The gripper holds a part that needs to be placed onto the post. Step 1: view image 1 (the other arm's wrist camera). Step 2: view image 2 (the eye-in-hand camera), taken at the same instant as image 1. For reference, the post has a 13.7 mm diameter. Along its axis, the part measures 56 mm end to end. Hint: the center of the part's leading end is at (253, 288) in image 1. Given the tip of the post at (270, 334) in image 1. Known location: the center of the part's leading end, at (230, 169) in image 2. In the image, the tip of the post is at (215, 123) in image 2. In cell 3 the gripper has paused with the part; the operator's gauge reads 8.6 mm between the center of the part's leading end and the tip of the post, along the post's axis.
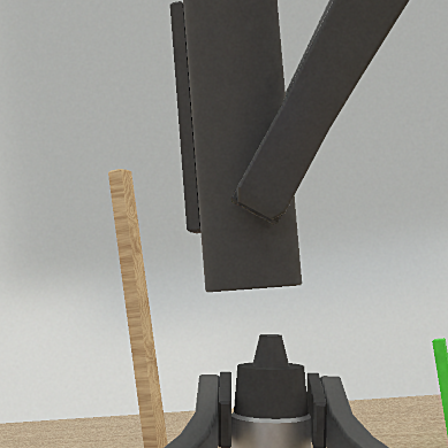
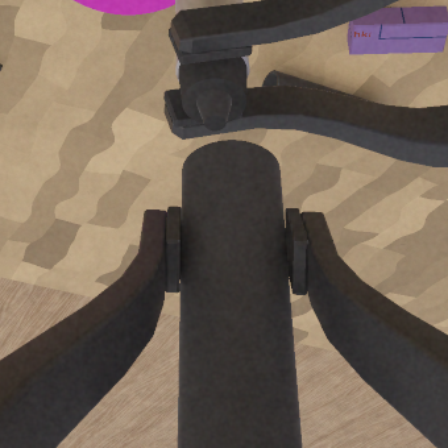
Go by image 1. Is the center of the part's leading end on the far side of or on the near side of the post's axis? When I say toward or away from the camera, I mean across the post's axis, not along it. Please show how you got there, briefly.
Image 1: leading end at (253, 288), post at (270, 334)
Image 2: leading end at (230, 169), post at (215, 123)
Let g be the gap along the axis, d the offset away from image 1's camera, and s the offset to the right in image 1
s ≈ -3.1 mm
In image 1 it looks 8.3 mm out along the axis: 1.0 g + 0.07 d = 8.3
In image 2 it looks 2.4 mm across the axis (right is positive): -0.99 d + 0.16 s = 2.4
Solving: g = 8.5 mm, d = -2.9 mm
Answer: near side
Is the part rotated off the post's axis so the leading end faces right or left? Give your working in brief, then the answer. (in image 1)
Leading end at (253, 288)
50 mm back along its center line: (232, 24)
If it were straight, that would be at (253, 21)
The difference has a component of 21.6 px left
At about 5.33 px/mm, that's 21.6 / 5.33 = 4.1 mm
Its back end leans asin(4.1 / 50) = 5° that way, so its leading end points right
Answer: right
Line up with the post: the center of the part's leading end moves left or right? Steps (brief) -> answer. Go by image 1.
Leading end at (253, 288), post at (270, 334)
Gap along the axis ≈ 8.6 mm
Pushed straight on, it lands at (253, 335)
Its miss has a component of 16.9 px left
Scale that way ≈ 5.46 px/mm
Offset = 16.9 / 5.46 = 3.1 mm
Answer: right
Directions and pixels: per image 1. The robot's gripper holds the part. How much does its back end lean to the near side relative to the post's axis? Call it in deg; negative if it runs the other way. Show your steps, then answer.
If it were straight, the part would be seen about 89° from end-on
It's seen about 90° from end-on
Its back end leans 90 - 89 = 1° to the far side, so its leading end points to the near side
Answer: -1
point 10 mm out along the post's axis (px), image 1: (270, 281)
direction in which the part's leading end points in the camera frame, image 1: [0.08, 0.99, -0.09]
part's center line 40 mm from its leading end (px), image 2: (237, 383)
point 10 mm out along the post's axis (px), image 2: (217, 163)
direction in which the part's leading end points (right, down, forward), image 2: [0.03, -0.71, 0.71]
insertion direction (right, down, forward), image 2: [0.01, -0.65, 0.76]
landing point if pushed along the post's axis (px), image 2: (228, 135)
